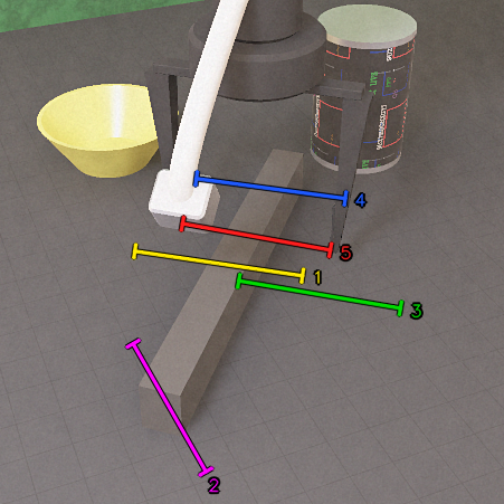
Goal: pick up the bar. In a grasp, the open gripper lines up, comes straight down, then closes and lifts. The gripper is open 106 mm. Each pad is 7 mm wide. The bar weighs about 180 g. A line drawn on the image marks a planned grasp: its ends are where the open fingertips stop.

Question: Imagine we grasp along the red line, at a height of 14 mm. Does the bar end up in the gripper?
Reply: Yes
